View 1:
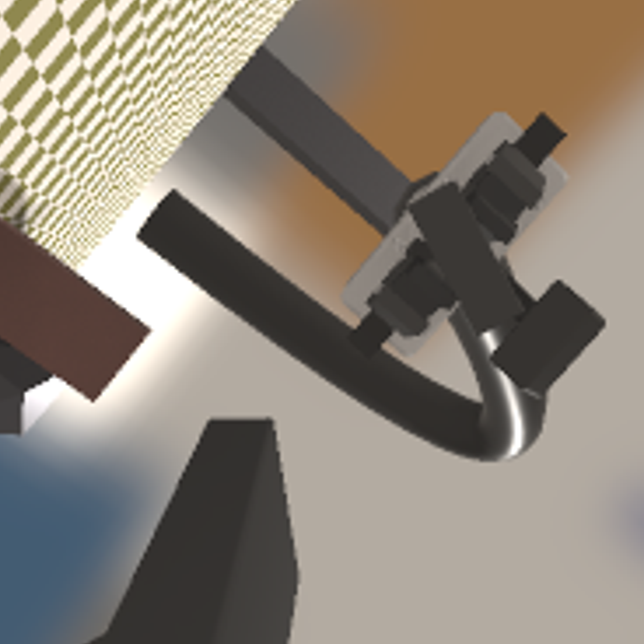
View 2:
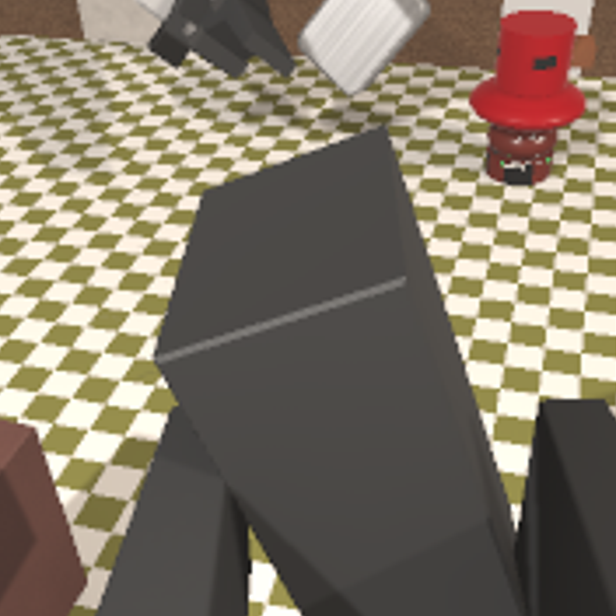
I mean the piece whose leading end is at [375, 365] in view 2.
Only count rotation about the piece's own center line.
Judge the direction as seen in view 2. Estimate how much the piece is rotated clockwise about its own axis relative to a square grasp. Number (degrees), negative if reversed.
-19
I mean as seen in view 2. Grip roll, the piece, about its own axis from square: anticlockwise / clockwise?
anticlockwise
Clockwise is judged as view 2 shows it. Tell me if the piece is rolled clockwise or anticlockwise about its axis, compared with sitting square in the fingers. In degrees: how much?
anticlockwise, 19°
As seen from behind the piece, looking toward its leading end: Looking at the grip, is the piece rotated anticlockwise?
yes
